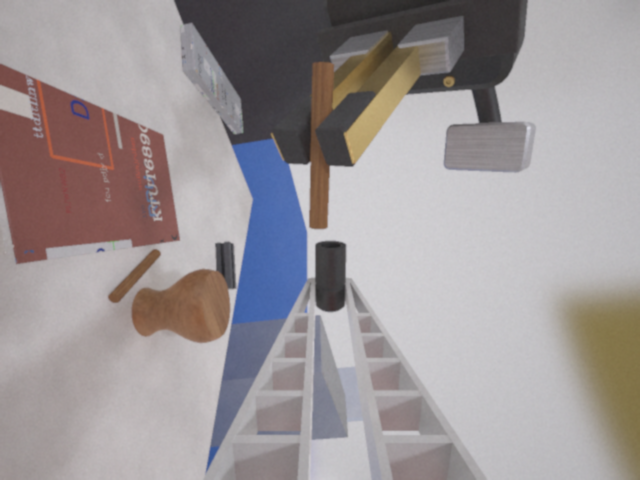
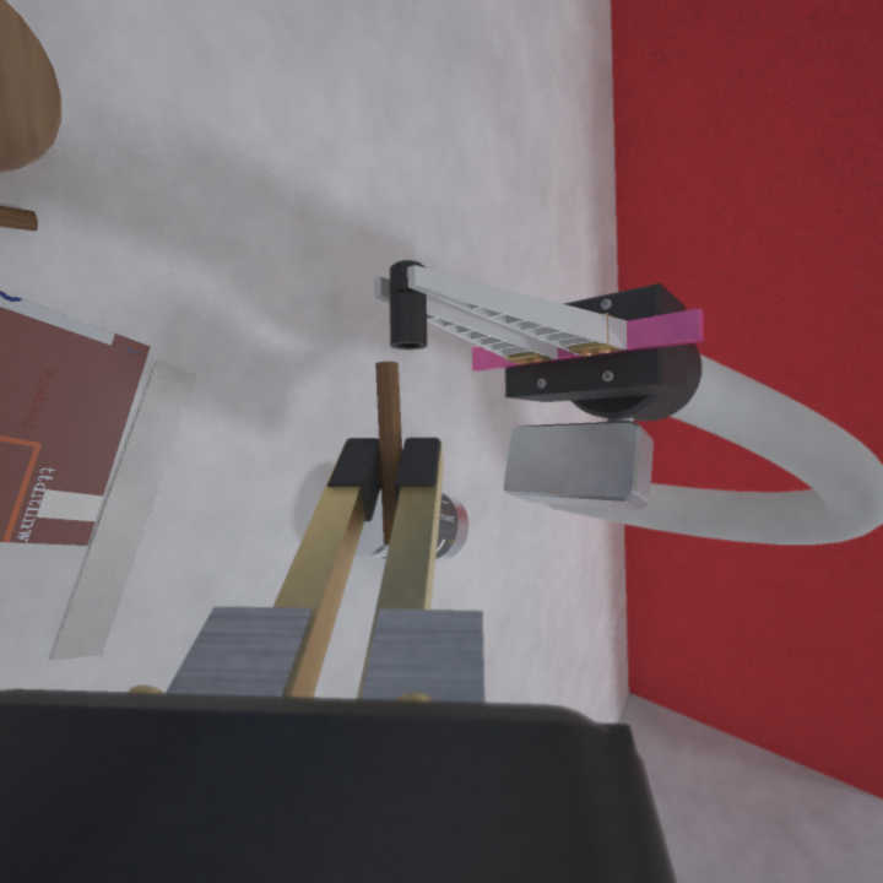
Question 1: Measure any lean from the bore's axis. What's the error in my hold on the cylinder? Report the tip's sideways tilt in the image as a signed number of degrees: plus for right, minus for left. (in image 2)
-2°

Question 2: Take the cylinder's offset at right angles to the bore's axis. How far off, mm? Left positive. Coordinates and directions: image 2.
6.4 mm

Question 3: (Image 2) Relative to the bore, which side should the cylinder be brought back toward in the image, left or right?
Right

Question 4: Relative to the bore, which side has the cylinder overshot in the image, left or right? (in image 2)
Left
